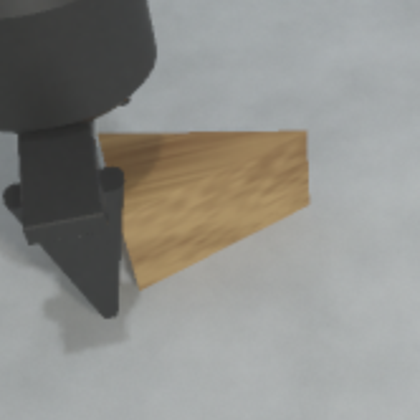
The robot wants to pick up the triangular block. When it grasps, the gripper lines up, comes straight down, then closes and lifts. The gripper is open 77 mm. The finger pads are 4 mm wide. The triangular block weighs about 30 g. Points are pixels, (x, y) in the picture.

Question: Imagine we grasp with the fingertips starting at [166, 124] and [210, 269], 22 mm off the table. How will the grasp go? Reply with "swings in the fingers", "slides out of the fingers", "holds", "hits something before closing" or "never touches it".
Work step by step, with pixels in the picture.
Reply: Way in: clear.
The fingers overlap it by 12 mm from their tips.
Width at the pads: 30 mm
Once gripped, the pads press on it about 20° from head-on.
Weight: about 30 g
Center of mass: [184, 197], 1 mm horizontally from the middle of where it's gripped
The pads can hold that.
Answer: holds
